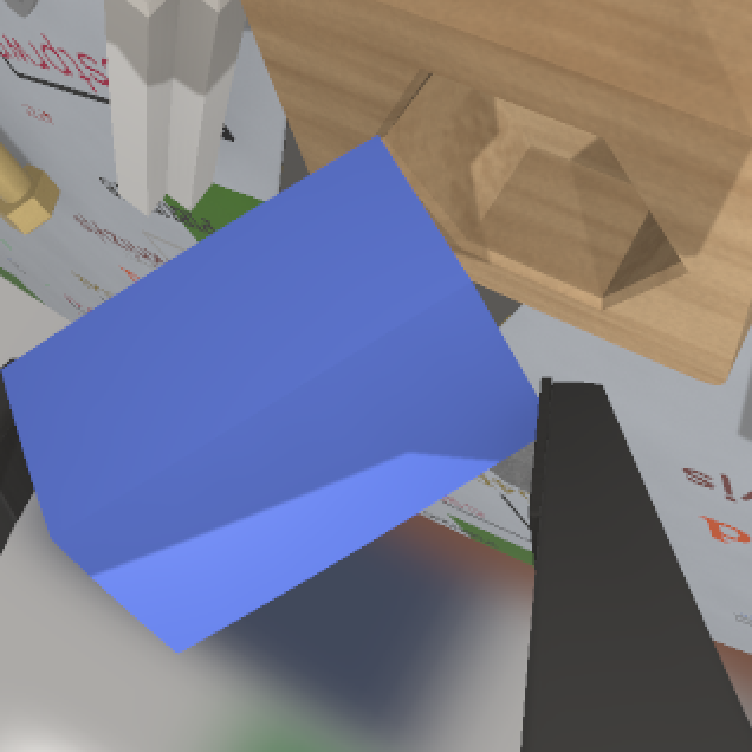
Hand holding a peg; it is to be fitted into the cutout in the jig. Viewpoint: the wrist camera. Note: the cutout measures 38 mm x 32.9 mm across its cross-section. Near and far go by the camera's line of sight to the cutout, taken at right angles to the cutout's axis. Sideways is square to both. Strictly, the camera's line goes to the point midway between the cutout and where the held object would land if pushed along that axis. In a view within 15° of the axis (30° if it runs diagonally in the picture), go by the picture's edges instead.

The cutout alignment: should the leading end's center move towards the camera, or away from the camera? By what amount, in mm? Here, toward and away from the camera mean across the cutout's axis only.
1.6 mm away

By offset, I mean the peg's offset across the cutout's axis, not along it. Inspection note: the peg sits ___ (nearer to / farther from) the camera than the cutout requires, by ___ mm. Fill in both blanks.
Nearer to, 1.6 mm

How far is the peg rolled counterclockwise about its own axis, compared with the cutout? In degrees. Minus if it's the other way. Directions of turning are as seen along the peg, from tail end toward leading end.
2

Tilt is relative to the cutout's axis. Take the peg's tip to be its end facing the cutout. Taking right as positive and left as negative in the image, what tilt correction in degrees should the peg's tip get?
-26°

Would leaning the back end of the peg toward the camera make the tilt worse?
No

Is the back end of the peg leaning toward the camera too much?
No

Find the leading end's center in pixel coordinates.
(460, 283)

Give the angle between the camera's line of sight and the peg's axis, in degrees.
87

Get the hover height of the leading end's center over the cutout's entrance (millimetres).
12.4

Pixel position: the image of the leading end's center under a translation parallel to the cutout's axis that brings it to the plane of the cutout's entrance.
(517, 193)

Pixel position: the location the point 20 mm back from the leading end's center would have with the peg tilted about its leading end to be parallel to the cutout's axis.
(359, 446)

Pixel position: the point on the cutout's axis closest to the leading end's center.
(464, 291)

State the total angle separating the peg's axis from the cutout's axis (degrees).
32
